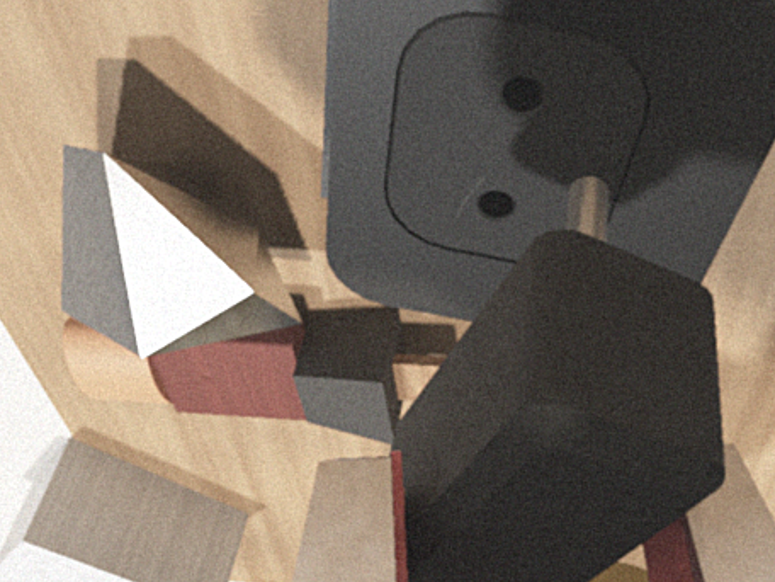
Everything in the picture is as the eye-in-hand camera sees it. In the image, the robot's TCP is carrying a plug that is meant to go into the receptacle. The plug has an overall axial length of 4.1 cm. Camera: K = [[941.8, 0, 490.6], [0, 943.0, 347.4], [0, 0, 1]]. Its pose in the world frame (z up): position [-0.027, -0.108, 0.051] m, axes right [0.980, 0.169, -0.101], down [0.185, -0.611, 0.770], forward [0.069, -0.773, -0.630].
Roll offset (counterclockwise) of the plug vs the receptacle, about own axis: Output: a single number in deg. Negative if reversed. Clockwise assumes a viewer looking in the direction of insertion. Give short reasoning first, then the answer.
Across its tip, its midline runs from (532, 235) to (564, 248)
Matched to the receptacle, that would run from (531, 238) to (565, 245)
So it's rolled about 16° clockwise
Final answer: -16
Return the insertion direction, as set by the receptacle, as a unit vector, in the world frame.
[0.00, 0.00, -1.00]
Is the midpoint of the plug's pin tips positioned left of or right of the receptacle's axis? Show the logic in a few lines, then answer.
Tip at (548, 242), receptacle at (508, 154)
Gap along the axis ≈ 19.3 mm
Pushed straight in, it lands at (557, 139)
Its miss has a component of 47.0 px right
Scale that way ≈ 7.54 px/mm
Offset = 47.0 / 7.54 = 6.2 mm
Final answer: right
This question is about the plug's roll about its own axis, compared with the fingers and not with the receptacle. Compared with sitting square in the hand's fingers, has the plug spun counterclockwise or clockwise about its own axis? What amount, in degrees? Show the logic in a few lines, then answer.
Across its tip, its midline runs from (532, 235) to (564, 248)
Square in the fingers, that would run from (531, 240) to (566, 244)
So it's rolled about 21° clockwise
Final answer: clockwise, 21 deg
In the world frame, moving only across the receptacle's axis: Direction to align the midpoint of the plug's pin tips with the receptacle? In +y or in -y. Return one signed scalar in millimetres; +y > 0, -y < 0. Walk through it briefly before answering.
Move right ≈ -6.2 mm, along [0.99, 0.11, 0.00]
Move away from the camera ≈ 3.5 mm, along [0.11, -0.99, 0.00]
y: -6.2 × 0.11 + 3.5 × -0.99 = -4.1 mm
Final answer: -4.1
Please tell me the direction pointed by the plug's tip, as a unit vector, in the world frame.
[0.00, 0.00, -1.00]
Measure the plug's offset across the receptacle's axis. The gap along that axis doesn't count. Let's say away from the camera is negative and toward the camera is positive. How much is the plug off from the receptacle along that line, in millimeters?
+3.5 mm
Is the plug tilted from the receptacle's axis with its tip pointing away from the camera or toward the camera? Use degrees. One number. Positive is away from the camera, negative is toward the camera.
0
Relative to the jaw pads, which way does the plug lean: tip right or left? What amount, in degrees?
right, 11 deg
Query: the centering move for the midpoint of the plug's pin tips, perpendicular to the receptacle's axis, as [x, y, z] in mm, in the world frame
[-5.8, -4.2, 0.0]
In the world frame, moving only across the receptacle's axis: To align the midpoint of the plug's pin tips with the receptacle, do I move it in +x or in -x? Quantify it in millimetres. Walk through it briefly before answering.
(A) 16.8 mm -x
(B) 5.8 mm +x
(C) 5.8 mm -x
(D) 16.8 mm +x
Move right ≈ -6.2 mm, along [0.99, 0.11, 0.00]
Move away from the camera ≈ 3.5 mm, along [0.11, -0.99, 0.00]
x: -6.2 × 0.99 + 3.5 × 0.11 = -5.8 mm
Final answer: C
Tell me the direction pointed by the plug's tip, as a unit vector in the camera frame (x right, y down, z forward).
[0.10, -0.77, 0.63]
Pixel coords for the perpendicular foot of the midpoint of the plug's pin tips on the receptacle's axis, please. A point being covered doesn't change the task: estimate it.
(494, 257)
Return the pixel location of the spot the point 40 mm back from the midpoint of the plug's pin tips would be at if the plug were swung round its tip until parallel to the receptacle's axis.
(521, 548)
